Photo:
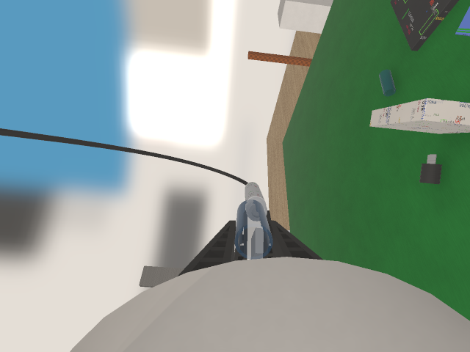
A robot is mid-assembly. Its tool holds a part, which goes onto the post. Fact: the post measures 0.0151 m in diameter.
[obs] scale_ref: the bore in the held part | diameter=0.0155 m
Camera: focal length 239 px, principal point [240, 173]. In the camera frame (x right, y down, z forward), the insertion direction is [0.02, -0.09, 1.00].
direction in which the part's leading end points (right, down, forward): [0.01, -0.15, 0.99]
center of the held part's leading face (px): [250, 212]
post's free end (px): [257, 212]
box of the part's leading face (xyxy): [237, 199, 264, 225]
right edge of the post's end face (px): [265, 212]

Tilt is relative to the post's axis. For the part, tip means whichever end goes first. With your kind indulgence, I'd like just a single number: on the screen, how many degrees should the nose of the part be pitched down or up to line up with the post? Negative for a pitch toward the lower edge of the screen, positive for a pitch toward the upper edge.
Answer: -3°

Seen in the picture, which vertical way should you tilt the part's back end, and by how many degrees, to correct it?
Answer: Up, 3°

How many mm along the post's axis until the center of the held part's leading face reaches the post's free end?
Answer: Hard to tell from nearly end-on: about 0 to 17 mm. A look from the side would help.
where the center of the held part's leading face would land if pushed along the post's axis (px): [250, 211]

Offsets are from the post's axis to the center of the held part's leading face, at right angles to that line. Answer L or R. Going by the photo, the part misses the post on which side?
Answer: L

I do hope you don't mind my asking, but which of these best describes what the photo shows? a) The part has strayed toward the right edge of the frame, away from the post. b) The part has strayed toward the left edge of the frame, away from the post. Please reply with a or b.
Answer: b
